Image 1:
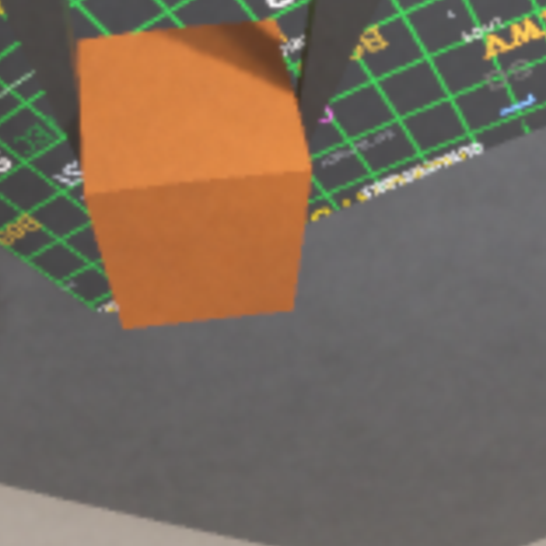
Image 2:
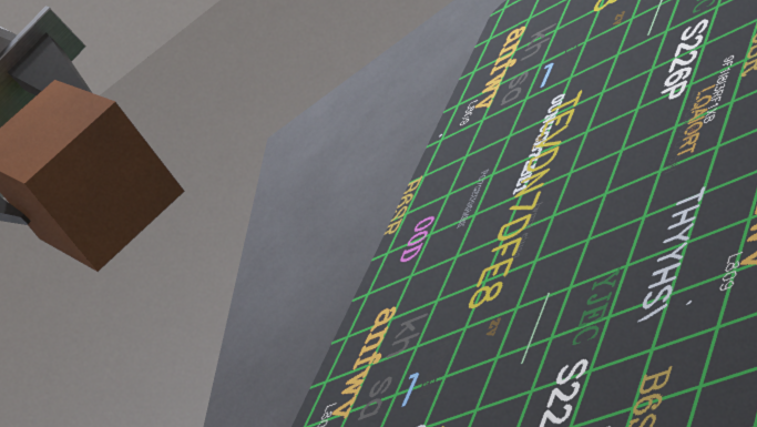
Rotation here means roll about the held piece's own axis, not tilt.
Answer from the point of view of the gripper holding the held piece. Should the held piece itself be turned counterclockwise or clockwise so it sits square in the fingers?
clockwise
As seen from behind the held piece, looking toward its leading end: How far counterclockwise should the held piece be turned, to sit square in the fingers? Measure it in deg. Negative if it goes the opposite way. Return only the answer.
-6
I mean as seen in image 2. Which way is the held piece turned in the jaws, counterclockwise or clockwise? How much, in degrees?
clockwise, 6°
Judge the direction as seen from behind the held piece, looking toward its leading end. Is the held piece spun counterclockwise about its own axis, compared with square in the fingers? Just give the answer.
yes
